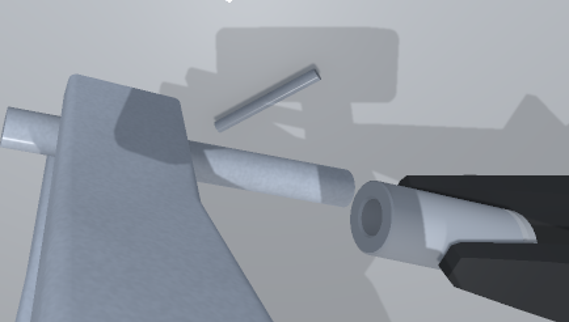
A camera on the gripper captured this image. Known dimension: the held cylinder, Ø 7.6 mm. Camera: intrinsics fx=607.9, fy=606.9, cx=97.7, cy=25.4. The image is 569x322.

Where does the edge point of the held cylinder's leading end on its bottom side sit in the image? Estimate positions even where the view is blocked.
(341, 207)

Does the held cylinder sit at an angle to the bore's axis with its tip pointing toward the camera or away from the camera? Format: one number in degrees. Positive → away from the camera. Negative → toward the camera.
2

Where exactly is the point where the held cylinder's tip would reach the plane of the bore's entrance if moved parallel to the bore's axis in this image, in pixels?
(397, 199)

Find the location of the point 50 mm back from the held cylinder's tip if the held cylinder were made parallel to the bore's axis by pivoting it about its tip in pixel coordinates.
(108, 136)

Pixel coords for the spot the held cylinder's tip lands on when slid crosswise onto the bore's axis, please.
(318, 205)

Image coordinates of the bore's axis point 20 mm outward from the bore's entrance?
(284, 198)

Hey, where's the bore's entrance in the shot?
(369, 216)

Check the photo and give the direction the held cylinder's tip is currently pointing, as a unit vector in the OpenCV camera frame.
[0.97, 0.21, 0.16]

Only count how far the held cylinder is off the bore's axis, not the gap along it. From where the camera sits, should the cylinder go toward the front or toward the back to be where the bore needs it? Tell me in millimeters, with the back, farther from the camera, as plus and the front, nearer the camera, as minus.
+8.8 mm

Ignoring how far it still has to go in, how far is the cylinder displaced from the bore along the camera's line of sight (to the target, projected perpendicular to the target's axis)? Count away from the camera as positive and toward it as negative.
-8.8 mm

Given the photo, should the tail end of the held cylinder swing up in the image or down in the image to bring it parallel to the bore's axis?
Up

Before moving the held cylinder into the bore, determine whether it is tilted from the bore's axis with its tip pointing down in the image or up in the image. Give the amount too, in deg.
Up, 2°

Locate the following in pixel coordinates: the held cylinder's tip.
(343, 188)

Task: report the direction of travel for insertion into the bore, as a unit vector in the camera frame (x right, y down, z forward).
[0.97, 0.23, 0.11]
